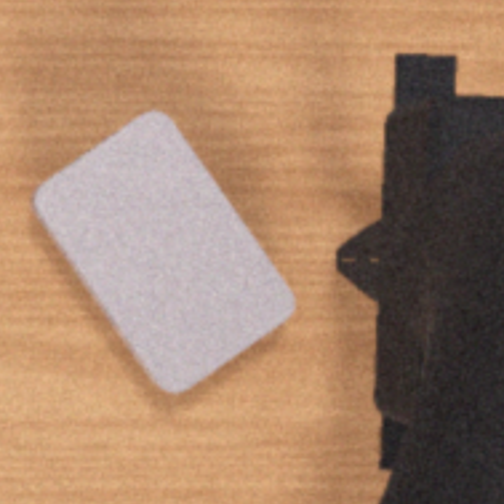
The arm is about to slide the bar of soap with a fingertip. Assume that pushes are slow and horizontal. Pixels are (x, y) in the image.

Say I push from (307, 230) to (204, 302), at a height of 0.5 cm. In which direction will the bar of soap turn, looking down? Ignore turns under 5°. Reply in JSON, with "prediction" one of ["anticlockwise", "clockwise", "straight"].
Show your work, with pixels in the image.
In the image, it goes mostly left.
The center of mass is at (160, 251).
The push's line passes below the center of mass.
Pushing left, below the center of mass, turns it clockwise.
Answer: {"prediction": "clockwise"}
